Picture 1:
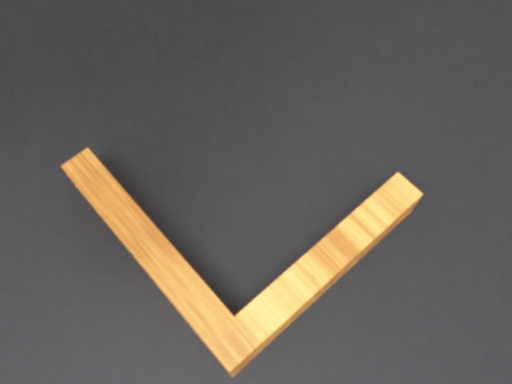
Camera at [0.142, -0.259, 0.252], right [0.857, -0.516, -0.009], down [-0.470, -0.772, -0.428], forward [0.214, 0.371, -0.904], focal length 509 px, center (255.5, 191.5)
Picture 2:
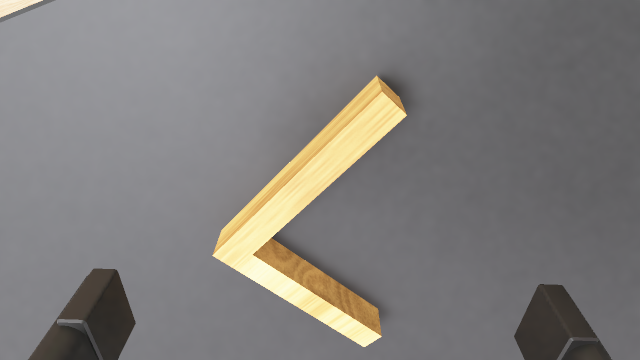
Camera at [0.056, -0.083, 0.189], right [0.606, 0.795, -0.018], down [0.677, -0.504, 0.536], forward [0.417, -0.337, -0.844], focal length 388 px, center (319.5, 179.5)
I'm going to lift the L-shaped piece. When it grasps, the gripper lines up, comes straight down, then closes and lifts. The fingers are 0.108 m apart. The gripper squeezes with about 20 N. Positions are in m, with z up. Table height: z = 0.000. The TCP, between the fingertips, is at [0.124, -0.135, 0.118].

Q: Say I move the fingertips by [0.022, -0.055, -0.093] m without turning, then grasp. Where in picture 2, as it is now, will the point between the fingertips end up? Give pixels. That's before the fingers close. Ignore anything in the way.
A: [271, 228]

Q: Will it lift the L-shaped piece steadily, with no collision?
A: No

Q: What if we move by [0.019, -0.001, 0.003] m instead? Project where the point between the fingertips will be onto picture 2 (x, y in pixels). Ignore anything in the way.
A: [363, 350]

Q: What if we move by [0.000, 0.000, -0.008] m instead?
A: [326, 281]
